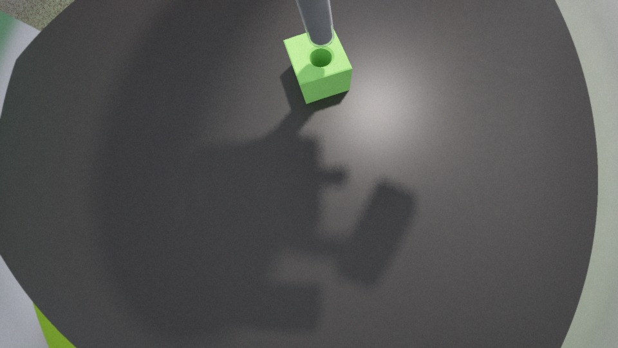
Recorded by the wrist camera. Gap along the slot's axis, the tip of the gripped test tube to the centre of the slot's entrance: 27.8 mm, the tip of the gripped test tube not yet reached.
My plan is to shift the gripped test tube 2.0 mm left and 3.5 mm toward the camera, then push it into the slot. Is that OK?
Not yet. That move goes the wrong way. Swing the gripped test tube's top 3° right, pivoting on its tip. Shift the gripped test tube 2.0 mm left and 3.5 mm away from the camera. Then guide it straight in.
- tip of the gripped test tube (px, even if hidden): (321, 37)
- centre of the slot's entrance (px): (320, 56)
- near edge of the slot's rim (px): (321, 65)
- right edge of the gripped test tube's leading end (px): (333, 36)
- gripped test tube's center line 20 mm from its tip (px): (316, 17)
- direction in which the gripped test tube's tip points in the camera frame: [0.16, 0.02, 0.99]
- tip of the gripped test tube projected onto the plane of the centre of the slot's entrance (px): (323, 60)
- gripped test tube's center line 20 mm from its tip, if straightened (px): (319, 16)
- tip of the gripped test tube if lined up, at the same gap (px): (317, 33)
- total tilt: 3°
